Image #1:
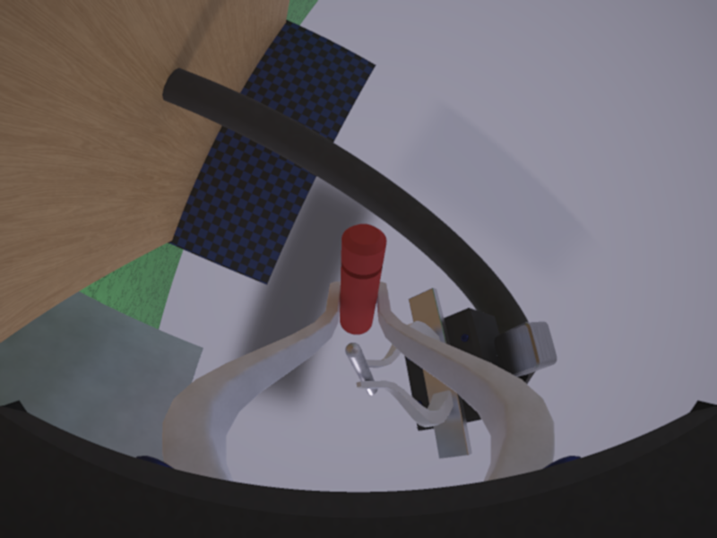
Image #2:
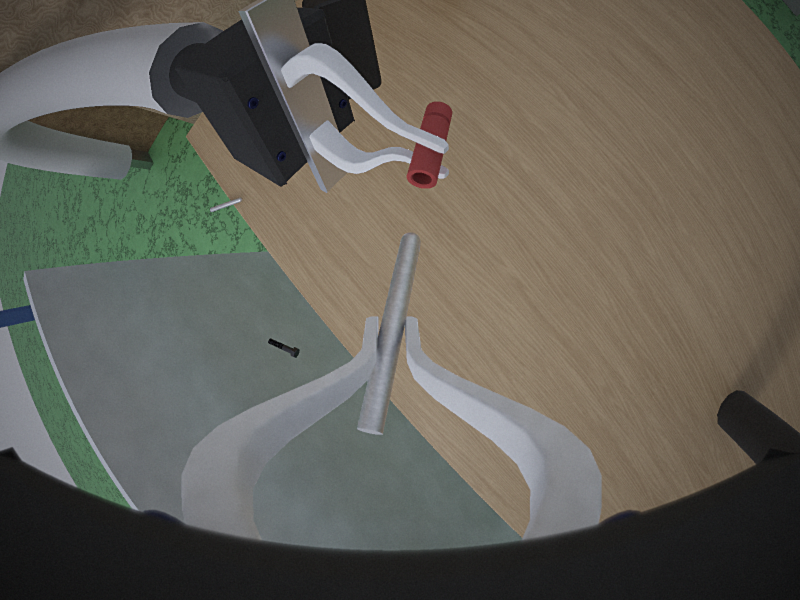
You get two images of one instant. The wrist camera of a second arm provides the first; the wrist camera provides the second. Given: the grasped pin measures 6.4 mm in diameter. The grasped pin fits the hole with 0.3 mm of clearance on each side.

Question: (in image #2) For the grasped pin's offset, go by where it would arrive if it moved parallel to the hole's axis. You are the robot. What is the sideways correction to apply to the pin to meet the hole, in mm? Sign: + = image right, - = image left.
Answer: -1 mm
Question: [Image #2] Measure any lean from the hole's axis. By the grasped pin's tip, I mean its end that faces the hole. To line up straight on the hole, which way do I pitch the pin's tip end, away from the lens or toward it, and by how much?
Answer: Toward the lens, 13°
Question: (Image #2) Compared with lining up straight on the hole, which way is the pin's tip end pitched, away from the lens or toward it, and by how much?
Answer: Away from the lens, 13°
